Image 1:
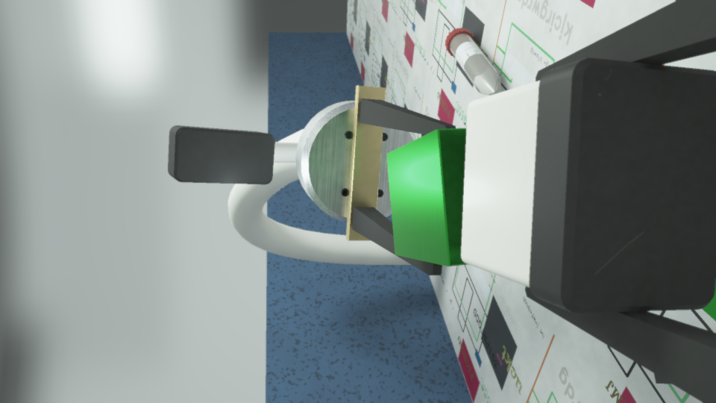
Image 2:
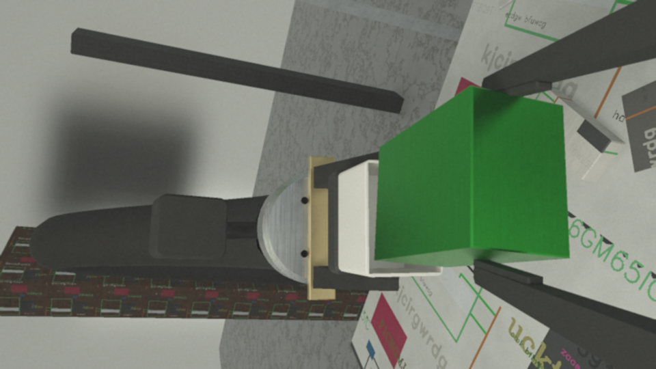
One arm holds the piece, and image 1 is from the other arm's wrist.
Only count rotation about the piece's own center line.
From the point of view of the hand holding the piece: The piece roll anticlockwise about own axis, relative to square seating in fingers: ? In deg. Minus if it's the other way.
-6

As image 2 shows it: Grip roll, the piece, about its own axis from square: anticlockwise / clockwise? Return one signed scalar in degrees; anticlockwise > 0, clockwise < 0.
-6
